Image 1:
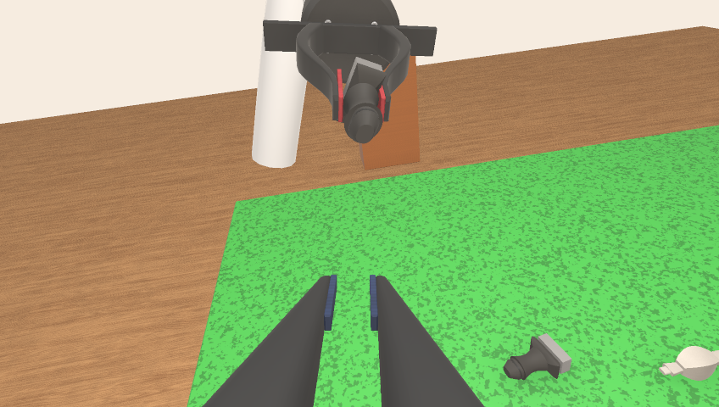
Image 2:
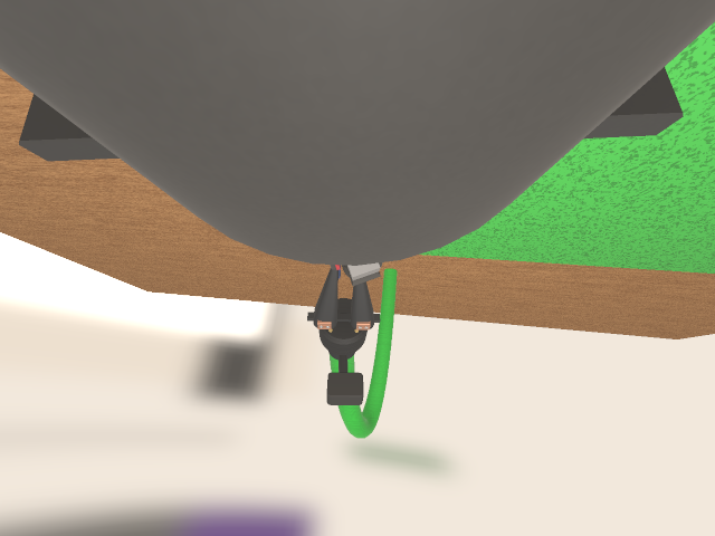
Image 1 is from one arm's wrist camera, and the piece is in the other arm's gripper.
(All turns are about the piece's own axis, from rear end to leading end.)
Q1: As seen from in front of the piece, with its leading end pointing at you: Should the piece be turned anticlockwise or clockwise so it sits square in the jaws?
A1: Anticlockwise
